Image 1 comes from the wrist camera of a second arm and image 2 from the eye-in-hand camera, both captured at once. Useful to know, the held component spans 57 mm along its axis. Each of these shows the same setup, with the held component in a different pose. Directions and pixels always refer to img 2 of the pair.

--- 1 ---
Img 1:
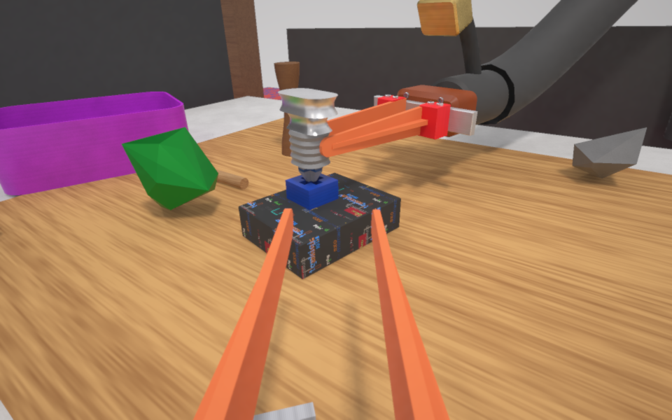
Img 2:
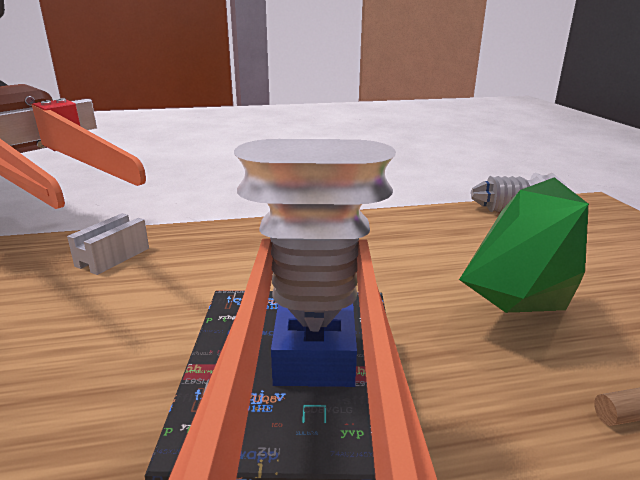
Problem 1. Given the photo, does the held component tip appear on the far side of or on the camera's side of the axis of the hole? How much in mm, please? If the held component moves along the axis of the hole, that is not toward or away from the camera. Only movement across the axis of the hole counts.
0.0 mm
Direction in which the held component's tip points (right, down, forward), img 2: [0.00, 0.90, 0.44]

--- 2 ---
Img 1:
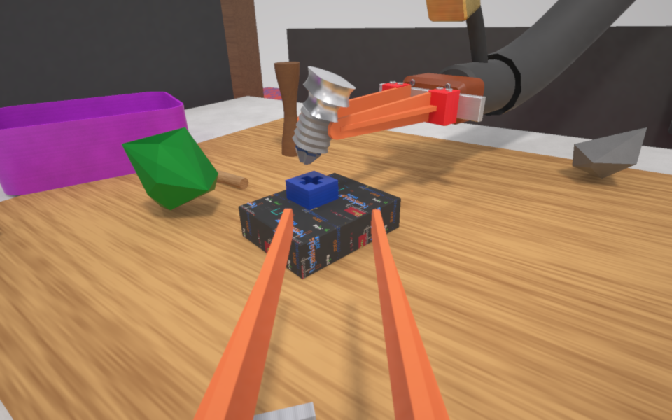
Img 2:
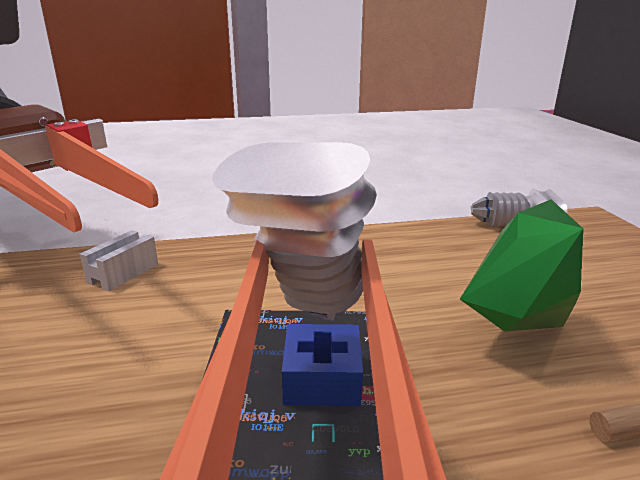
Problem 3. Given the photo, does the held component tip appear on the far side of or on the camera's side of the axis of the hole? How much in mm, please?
Far side, 2.4 mm
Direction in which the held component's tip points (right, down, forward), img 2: [0.22, 0.75, 0.63]

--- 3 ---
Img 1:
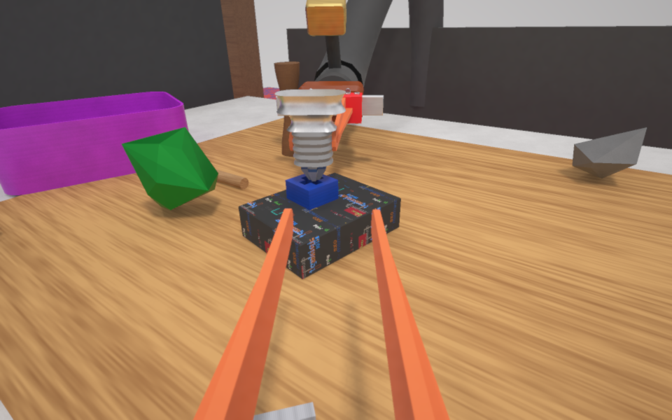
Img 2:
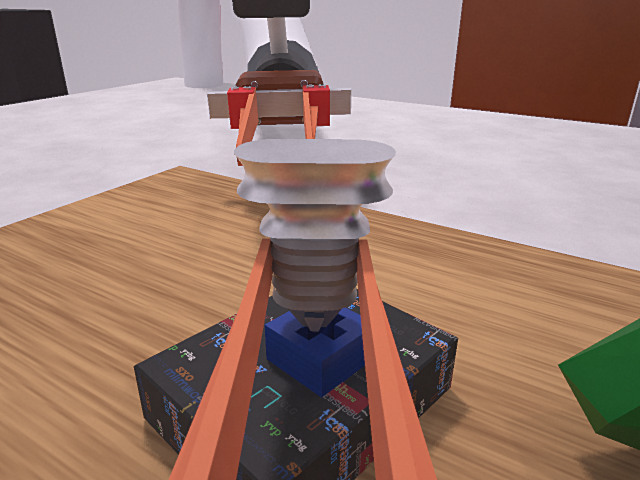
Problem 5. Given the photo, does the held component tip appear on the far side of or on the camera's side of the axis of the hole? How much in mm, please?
Camera's side, 0.7 mm
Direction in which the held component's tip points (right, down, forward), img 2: [0.00, 0.90, 0.44]

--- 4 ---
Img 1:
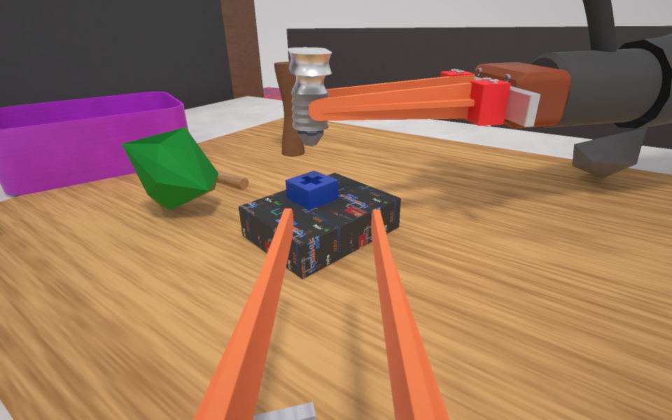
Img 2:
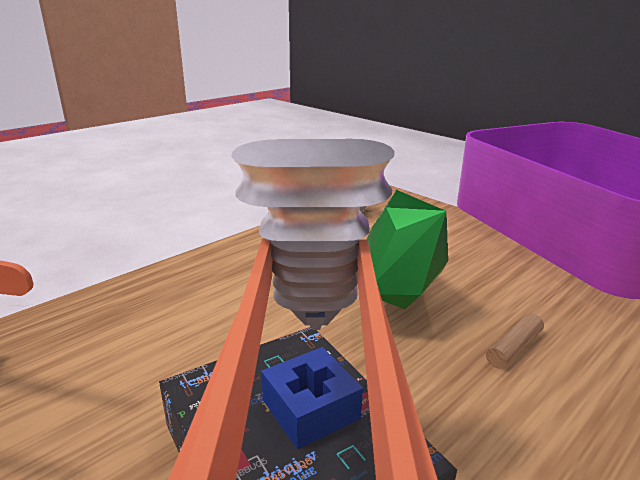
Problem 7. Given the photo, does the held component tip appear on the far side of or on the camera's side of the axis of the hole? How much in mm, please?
Camera's side, 0.8 mm
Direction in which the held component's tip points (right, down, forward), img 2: [0.01, 0.88, 0.47]

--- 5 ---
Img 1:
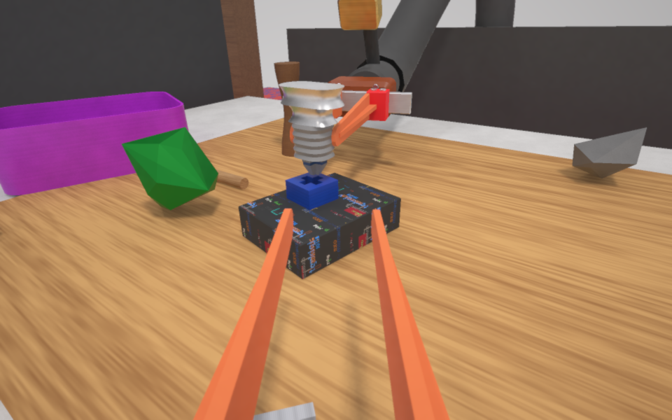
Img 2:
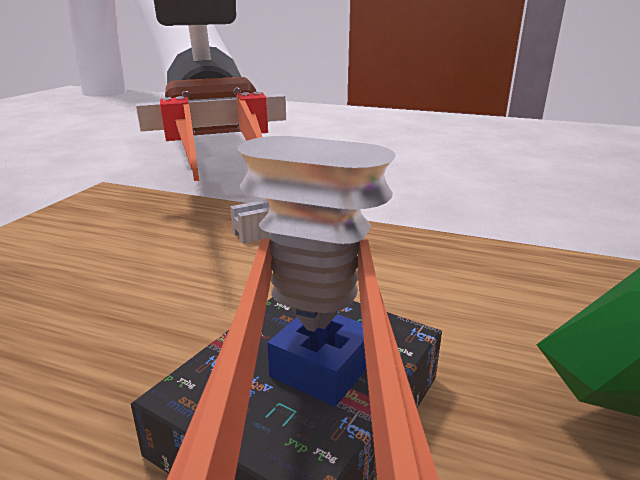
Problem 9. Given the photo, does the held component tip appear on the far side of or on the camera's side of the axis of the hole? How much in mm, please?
Camera's side, 0.9 mm
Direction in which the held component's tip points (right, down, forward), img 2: [0.00, 0.90, 0.44]

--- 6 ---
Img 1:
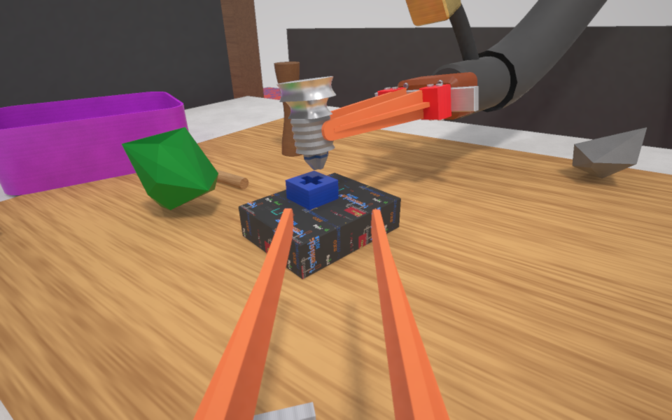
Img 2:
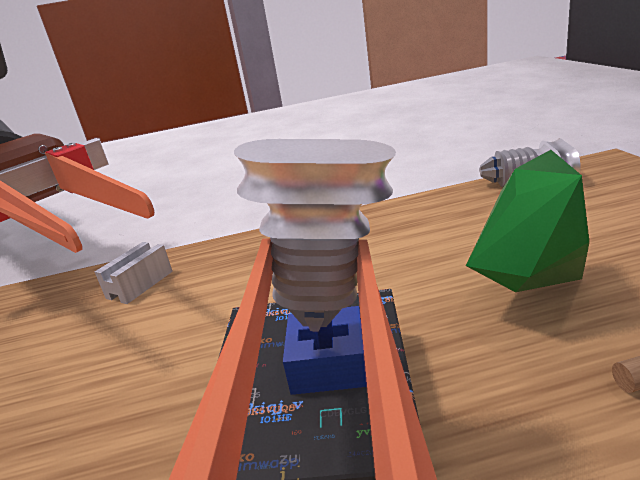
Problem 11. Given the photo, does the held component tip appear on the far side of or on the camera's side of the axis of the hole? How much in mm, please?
Camera's side, 4.8 mm
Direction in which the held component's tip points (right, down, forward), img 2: [0.00, 0.90, 0.44]
